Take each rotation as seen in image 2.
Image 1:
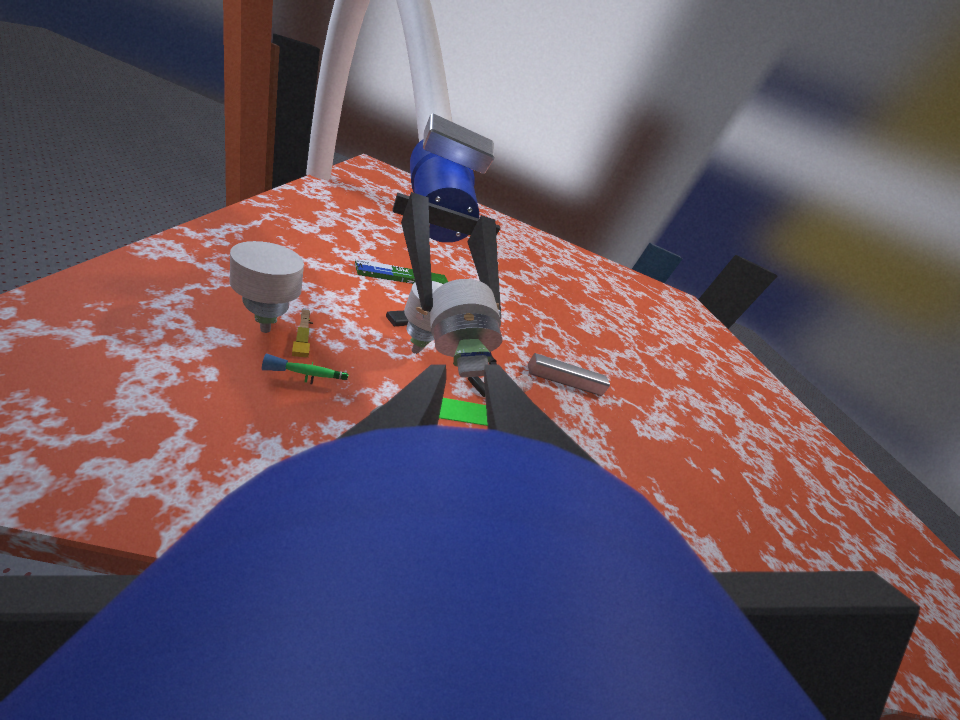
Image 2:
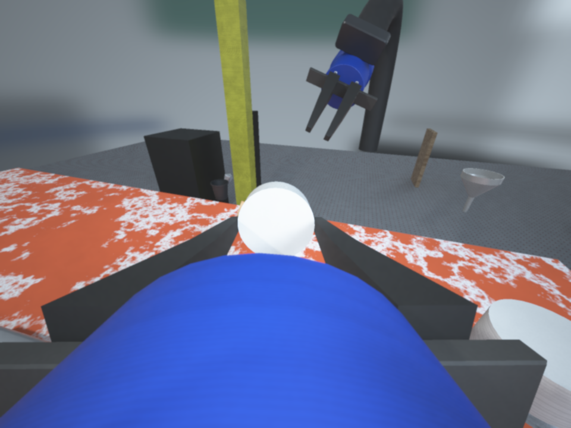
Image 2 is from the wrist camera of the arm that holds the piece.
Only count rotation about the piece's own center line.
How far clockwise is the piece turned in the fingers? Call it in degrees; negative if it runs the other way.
+19
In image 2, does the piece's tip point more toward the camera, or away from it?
Away
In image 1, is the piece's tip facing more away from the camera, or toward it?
Toward
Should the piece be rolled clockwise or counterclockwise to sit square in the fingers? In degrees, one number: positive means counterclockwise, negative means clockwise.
+19
